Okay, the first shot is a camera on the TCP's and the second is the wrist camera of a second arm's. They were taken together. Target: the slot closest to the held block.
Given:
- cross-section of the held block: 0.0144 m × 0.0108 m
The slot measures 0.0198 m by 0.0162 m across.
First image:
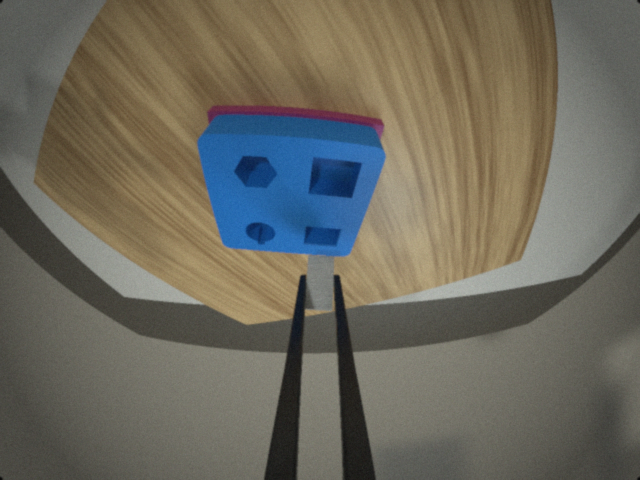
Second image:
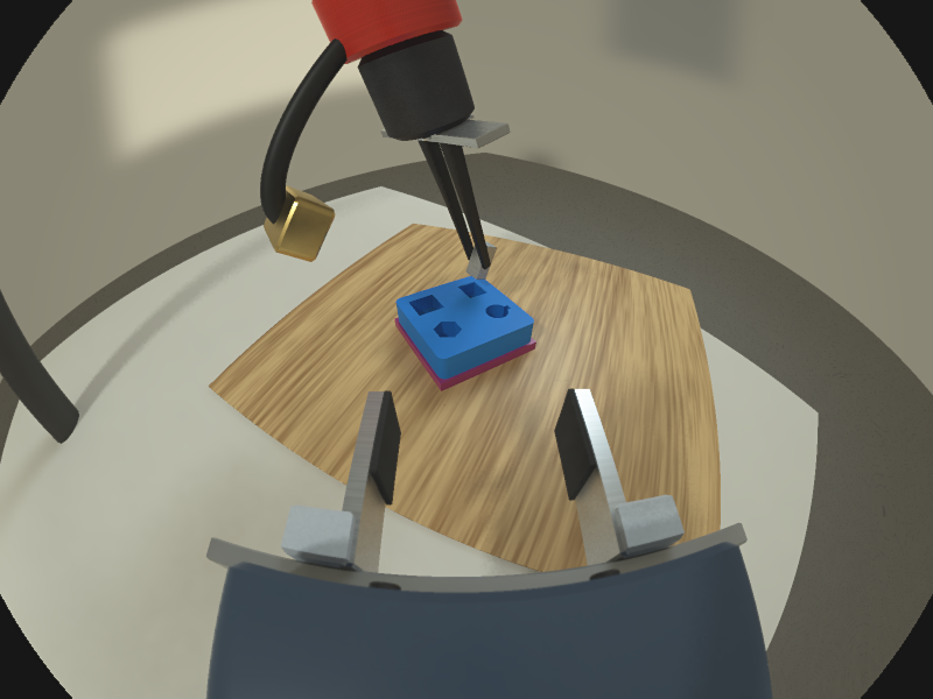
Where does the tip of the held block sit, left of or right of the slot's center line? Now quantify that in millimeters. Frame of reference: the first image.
left, 0.3 mm
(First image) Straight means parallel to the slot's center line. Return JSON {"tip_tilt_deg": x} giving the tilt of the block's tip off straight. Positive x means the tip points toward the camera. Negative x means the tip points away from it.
{"tip_tilt_deg": 20}
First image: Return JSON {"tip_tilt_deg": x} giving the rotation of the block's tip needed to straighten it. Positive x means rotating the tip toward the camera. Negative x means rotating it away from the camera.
{"tip_tilt_deg": -20}
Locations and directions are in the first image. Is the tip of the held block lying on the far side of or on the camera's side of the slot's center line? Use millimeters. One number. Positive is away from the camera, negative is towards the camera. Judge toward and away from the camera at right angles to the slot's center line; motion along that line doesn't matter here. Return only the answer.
2.7
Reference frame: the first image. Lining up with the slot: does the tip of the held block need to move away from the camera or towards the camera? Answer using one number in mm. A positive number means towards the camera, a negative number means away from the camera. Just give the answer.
2.7
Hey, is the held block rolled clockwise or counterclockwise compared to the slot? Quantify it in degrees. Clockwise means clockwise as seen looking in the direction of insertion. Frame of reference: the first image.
counterclockwise, 7°
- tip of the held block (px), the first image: x=321, y=258
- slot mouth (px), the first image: x=321, y=237
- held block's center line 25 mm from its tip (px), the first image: x=319, y=301
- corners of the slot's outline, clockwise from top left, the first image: x=306, y=227, x=340, y=229, x=335, y=246, x=304, y=244
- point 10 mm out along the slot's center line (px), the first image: x=321, y=251
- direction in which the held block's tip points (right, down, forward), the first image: [0.05, -0.95, 0.30]
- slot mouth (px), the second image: x=472, y=289
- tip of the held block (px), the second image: x=475, y=275
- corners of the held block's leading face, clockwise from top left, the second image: x=465, y=272, x=474, y=272, x=485, y=279, x=476, y=279
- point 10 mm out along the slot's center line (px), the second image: x=472, y=279
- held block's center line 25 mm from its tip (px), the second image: x=485, y=248
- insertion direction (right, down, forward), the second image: [-0.01, 0.73, 0.68]
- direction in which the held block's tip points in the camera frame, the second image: [-0.30, 0.80, 0.51]
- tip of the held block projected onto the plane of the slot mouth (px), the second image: x=475, y=288
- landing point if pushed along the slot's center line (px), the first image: x=321, y=240
